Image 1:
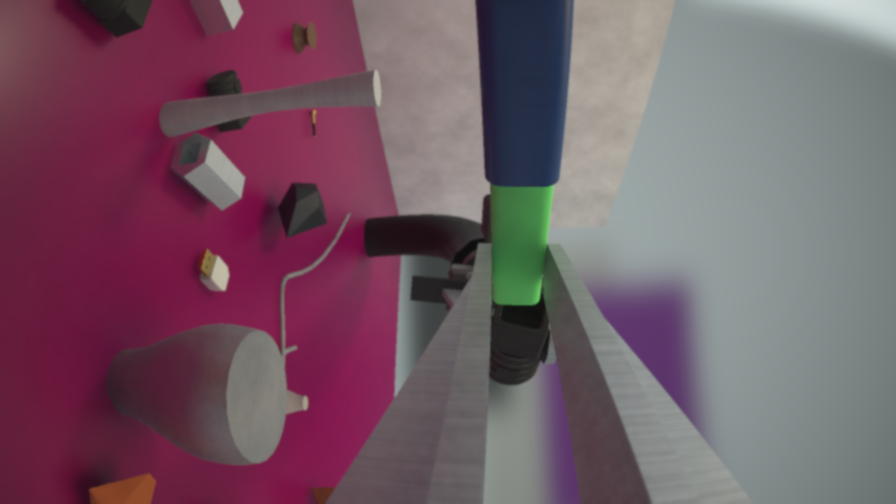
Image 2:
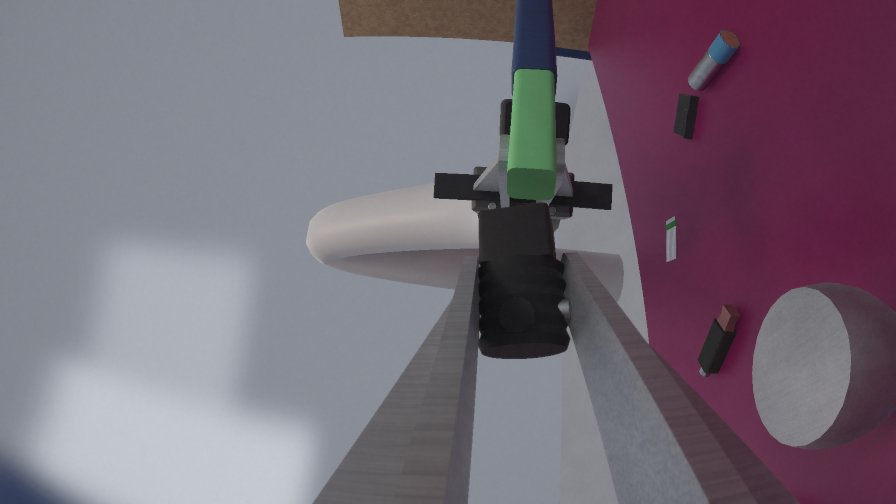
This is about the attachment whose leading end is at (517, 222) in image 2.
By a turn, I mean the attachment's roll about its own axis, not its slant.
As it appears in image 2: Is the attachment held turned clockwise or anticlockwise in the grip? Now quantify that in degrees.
Anticlockwise, 11.2°
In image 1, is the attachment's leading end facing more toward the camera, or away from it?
Toward
